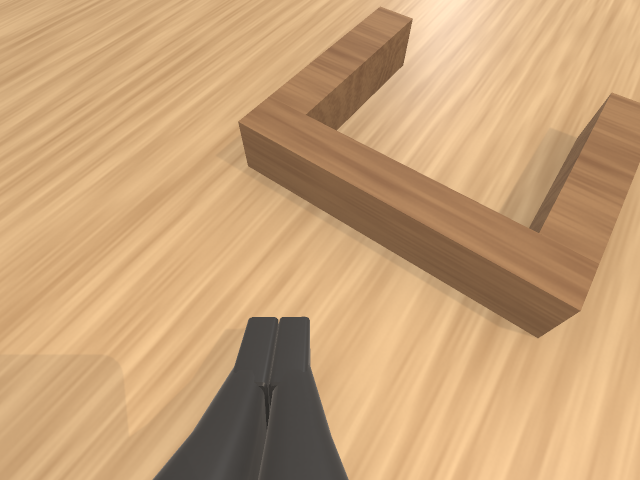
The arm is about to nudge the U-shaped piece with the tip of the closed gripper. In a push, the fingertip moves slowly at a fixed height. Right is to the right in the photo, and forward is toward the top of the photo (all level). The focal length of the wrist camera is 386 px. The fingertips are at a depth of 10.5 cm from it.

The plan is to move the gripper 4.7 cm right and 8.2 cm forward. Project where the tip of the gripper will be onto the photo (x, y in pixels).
[414, 133]

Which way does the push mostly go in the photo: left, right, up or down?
up

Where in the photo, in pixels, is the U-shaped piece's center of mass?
[428, 158]

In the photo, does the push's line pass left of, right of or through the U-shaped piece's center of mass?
Left of it

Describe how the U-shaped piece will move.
It slides, and turns clockwise by about 15° (seen from above).

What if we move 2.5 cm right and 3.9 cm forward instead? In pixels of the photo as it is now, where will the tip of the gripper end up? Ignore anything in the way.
[362, 225]
